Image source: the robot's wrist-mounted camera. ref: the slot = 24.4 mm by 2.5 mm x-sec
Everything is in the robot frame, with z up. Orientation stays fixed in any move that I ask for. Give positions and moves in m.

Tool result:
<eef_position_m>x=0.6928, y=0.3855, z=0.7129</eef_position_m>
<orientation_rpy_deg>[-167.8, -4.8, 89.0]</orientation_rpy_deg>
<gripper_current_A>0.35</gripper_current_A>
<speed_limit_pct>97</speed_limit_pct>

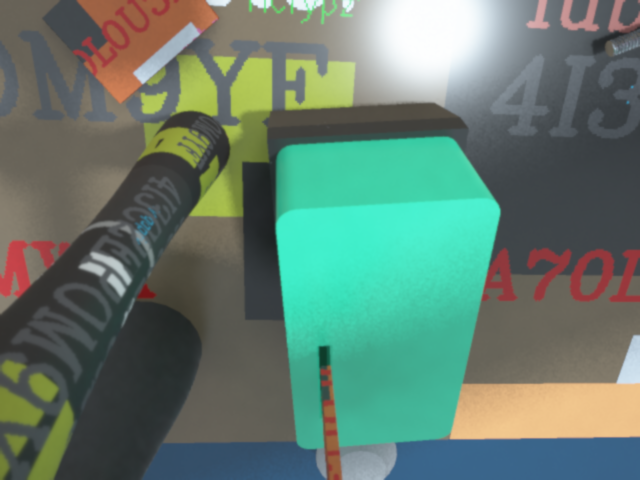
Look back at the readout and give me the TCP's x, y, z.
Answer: x=0.6928, y=0.3855, z=0.7129
